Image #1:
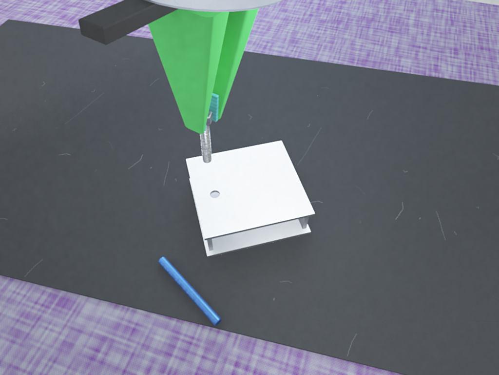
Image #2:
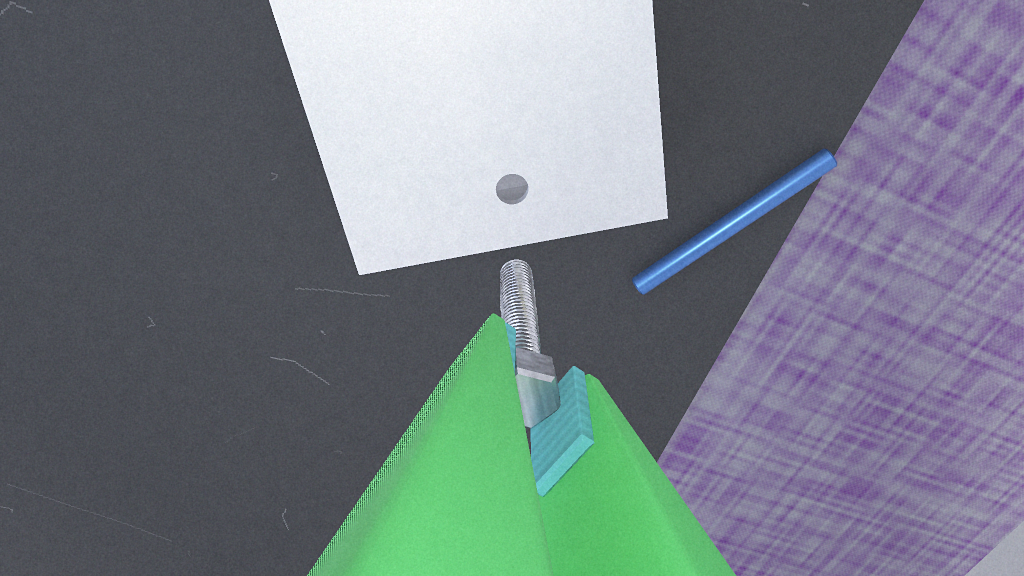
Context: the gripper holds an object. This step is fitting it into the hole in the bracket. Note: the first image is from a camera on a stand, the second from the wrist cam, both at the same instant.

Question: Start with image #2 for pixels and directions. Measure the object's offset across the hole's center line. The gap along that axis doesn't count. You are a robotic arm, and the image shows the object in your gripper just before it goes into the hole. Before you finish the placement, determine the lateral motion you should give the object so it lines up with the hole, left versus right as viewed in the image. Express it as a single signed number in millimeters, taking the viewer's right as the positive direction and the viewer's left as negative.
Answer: +2 mm

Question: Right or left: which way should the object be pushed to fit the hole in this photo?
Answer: It should be pushed to the right.

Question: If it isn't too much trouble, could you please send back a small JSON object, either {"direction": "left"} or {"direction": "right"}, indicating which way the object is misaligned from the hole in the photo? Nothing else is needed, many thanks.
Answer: {"direction": "left"}

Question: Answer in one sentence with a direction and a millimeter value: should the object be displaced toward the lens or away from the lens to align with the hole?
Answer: It should be displaced 2 mm toward the lens.

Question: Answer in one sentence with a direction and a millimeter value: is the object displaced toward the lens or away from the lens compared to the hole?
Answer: It is displaced 2 mm away from the lens.

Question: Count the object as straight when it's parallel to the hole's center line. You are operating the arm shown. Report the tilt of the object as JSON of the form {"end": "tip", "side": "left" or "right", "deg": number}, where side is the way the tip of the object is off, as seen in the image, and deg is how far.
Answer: {"end": "tip", "side": "right", "deg": 1.7}
